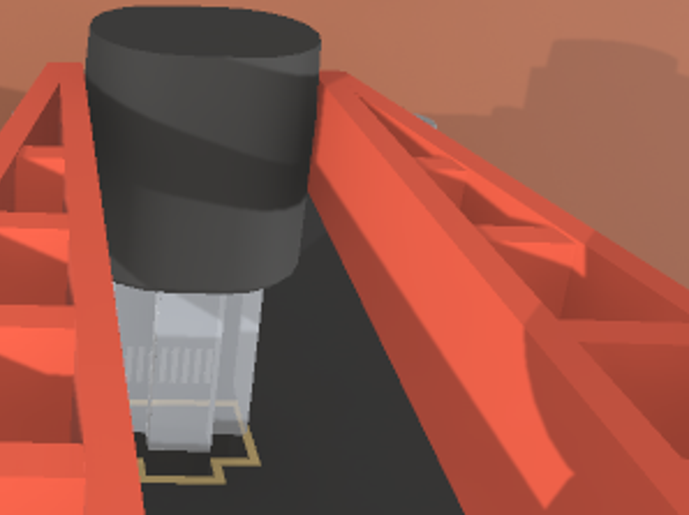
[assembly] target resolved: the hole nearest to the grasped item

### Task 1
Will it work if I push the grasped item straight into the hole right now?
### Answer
Yes. It's lined up and straight, so slide it straight in.
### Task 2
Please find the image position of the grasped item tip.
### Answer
(171, 410)
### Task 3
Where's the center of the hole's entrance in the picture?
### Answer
(170, 431)
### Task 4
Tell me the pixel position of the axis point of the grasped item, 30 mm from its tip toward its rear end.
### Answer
(200, 77)
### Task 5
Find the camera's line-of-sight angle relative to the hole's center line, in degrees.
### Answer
53°
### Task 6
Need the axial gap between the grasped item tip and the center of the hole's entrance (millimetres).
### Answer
2.2 mm
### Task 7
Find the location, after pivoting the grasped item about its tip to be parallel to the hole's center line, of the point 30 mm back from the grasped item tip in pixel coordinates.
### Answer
(200, 77)
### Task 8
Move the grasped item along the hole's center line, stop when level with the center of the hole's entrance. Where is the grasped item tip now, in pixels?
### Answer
(169, 431)
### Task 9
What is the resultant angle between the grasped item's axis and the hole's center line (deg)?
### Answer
0°
